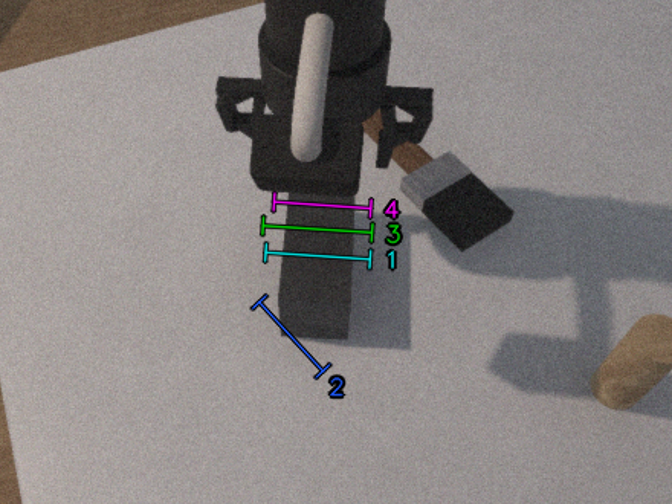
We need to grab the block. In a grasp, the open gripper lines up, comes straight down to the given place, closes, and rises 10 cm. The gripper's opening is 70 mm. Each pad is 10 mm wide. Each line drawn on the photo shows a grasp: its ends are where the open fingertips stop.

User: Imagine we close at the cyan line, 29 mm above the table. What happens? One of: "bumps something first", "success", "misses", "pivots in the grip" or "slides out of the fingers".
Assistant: success
